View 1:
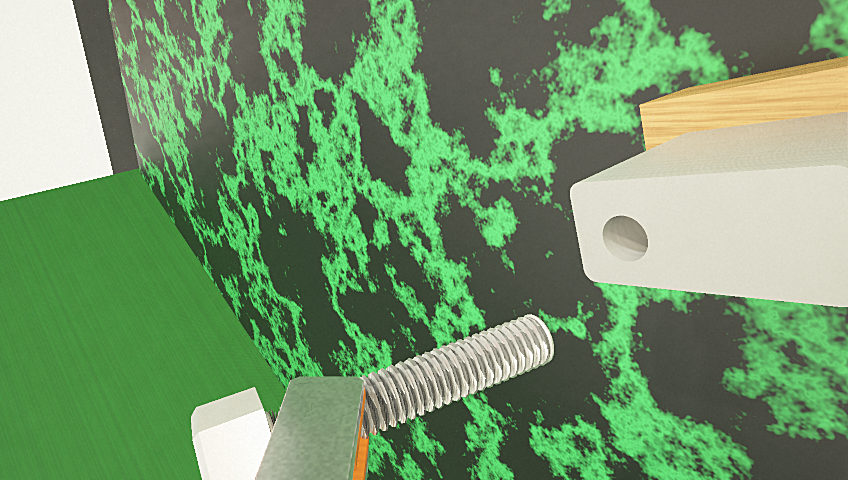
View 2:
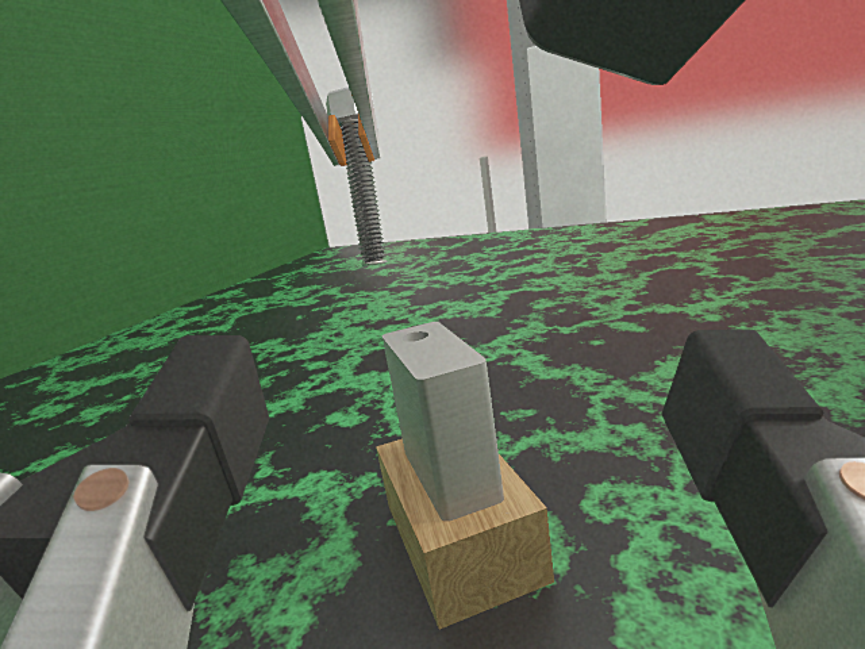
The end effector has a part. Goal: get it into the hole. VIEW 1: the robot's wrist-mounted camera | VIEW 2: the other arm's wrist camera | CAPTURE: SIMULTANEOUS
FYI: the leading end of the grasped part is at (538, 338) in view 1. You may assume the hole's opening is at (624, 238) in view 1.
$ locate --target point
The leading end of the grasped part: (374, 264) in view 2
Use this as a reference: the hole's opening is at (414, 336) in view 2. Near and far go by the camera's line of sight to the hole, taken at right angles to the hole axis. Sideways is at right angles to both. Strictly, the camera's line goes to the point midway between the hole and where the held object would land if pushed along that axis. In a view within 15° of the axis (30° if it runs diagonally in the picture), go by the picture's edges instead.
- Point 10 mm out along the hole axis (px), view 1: (599, 254)
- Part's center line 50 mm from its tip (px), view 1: (279, 439)
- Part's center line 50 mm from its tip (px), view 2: (352, 126)
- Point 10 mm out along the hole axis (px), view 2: (410, 311)
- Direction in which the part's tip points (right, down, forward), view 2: [0.15, 0.99, 0.07]
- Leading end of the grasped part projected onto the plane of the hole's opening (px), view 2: (389, 340)
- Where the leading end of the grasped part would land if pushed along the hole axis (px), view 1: (621, 279)

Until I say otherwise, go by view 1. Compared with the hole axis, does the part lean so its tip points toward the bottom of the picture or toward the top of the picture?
Down

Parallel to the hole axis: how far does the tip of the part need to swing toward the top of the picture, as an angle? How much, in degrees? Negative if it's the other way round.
11

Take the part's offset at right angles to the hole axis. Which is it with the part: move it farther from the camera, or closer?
Move it closer to the camera, 7.2 mm.

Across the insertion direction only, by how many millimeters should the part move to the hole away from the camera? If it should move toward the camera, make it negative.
-7.2 mm

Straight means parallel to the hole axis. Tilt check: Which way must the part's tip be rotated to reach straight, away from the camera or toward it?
The tip must be rotated 9° away from the camera.
